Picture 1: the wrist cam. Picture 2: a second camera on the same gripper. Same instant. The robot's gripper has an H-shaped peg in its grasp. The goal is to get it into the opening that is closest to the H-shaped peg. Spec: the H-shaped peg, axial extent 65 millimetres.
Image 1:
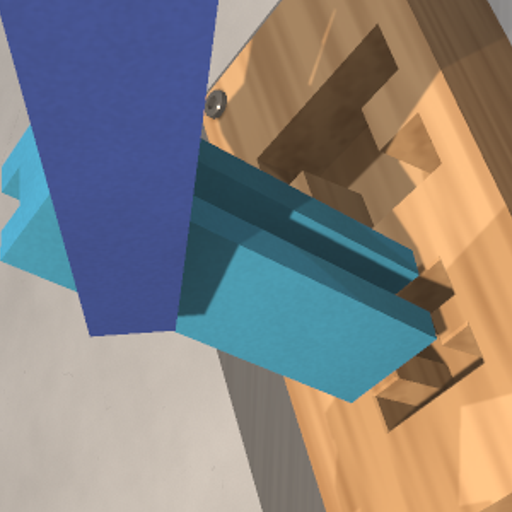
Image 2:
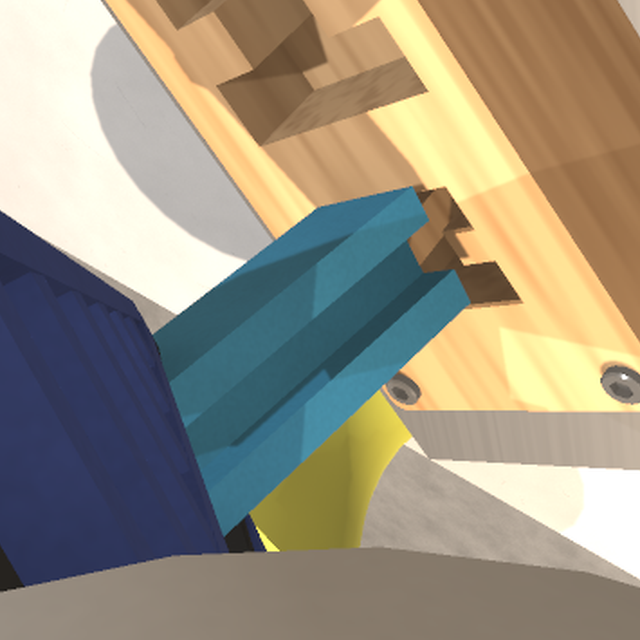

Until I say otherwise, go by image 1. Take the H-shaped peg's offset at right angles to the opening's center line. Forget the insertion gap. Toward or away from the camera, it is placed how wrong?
Too far away from the camera
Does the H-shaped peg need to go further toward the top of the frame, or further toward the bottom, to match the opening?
Further toward the bottom
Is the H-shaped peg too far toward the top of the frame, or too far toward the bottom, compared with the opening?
Too far toward the top
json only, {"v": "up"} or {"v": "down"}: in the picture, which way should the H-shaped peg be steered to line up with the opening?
{"v": "down"}
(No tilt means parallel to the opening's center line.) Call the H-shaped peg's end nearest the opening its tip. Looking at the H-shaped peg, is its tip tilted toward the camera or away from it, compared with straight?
toward
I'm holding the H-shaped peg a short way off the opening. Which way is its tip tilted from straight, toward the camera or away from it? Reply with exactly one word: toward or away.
toward
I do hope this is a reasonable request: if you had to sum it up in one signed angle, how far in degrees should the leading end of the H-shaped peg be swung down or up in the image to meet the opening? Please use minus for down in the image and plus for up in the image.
+6°
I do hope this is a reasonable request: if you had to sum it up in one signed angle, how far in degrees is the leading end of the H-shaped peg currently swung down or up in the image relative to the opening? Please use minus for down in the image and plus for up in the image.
-6°
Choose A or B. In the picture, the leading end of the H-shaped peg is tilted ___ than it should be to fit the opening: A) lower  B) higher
A
